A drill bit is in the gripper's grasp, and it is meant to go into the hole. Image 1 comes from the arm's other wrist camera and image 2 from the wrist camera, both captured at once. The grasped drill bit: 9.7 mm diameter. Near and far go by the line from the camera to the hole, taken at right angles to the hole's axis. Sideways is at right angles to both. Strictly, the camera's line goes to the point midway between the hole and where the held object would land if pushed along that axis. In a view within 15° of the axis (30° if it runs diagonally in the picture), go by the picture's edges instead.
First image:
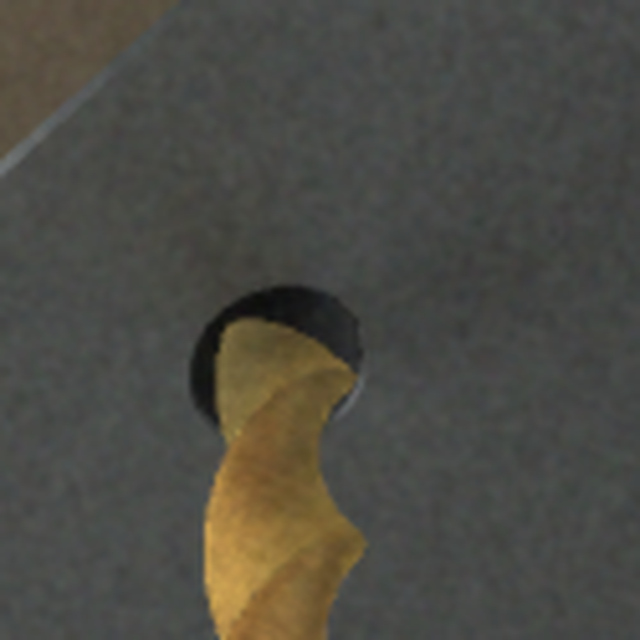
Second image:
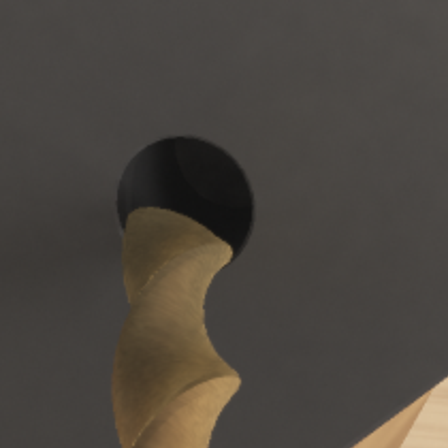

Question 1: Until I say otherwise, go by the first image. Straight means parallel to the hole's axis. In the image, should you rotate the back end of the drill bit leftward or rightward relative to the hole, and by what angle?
Rightward, 9°
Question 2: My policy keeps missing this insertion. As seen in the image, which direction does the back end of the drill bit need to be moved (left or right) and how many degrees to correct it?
Right, 9 degrees
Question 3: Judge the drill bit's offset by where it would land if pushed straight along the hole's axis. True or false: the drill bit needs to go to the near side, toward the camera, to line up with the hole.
False
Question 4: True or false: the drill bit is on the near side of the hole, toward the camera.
True
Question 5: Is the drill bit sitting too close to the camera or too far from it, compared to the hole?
Too close
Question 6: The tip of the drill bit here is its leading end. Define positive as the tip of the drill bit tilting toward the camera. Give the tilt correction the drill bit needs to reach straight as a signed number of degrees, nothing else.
11
